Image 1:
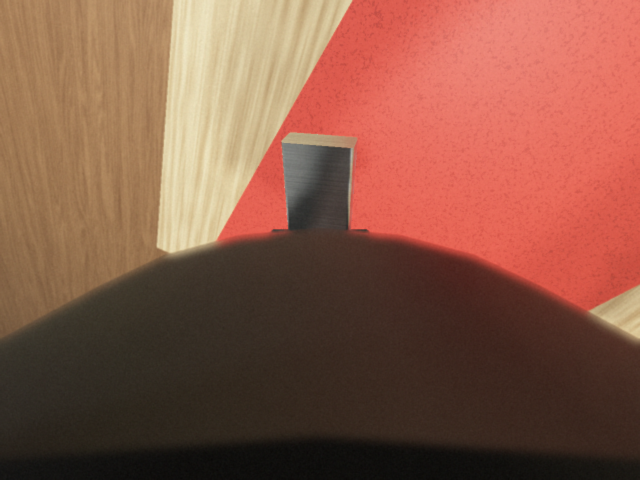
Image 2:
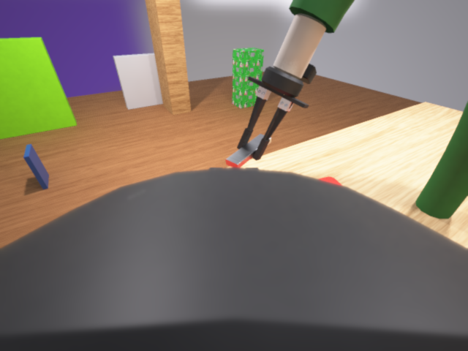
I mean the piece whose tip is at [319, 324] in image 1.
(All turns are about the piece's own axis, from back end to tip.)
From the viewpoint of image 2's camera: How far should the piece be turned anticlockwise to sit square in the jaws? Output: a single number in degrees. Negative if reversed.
-13
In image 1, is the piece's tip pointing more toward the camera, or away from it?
Away
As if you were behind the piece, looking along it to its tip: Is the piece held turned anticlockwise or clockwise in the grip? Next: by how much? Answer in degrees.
Clockwise, 13 deg
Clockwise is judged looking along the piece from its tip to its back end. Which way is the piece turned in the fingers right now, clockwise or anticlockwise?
Anticlockwise
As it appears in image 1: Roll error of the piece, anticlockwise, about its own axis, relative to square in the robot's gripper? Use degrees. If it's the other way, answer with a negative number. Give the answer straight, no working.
-13
